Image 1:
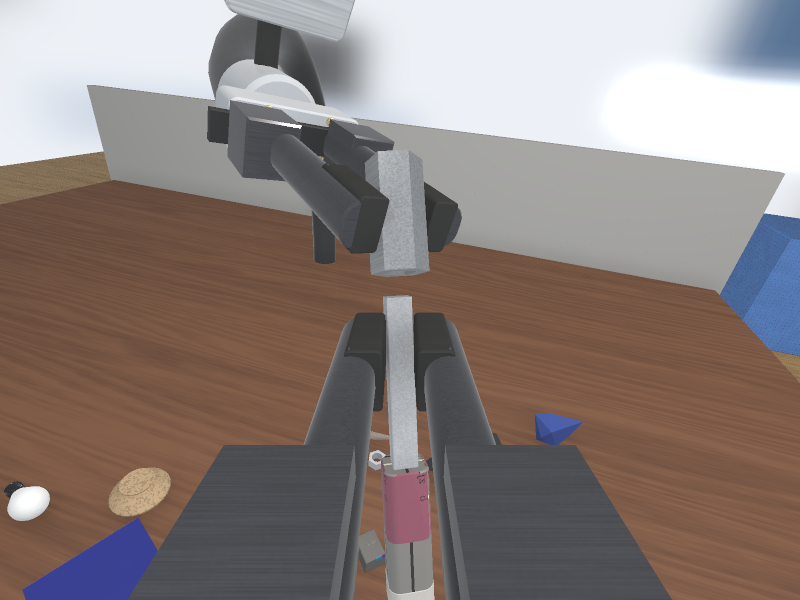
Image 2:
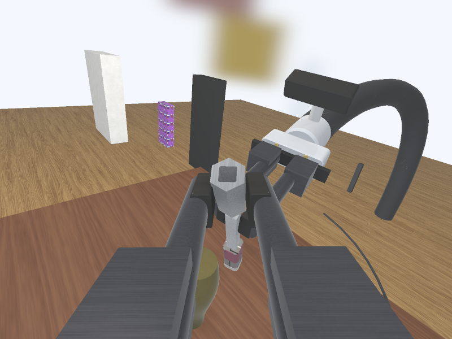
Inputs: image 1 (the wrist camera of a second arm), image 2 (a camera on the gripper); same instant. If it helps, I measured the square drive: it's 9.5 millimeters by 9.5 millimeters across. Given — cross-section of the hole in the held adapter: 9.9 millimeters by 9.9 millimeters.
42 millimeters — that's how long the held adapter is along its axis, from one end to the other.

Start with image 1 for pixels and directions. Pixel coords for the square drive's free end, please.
[397, 296]
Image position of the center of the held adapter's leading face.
[400, 273]
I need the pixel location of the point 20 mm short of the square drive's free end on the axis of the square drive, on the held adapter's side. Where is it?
[394, 241]
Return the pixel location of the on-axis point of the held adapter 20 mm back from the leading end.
[396, 218]
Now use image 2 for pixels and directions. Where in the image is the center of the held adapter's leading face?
[232, 203]
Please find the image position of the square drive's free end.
[233, 212]
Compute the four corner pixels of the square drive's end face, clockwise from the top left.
[230, 204], [241, 209], [236, 220], [224, 214]
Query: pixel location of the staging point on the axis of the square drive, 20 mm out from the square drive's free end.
[233, 197]
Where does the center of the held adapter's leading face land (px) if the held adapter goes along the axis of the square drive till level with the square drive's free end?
[232, 209]
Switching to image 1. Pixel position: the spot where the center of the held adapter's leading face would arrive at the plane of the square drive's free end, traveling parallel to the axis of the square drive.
[401, 296]
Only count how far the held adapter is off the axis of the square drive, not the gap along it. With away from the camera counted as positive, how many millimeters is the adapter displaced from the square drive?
-1 mm
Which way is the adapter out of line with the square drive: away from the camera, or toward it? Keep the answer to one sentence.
It is out of line toward the camera.
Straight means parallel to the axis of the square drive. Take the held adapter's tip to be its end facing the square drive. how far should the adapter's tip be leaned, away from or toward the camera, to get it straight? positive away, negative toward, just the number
+8°
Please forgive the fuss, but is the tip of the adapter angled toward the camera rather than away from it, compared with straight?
Yes
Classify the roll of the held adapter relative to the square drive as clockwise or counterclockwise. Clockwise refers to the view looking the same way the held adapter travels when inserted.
counterclockwise
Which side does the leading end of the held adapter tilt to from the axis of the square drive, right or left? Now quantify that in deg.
1° right
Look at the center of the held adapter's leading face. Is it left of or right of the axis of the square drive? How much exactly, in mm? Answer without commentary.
2 mm right
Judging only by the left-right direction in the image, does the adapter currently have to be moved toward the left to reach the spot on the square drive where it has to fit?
Yes
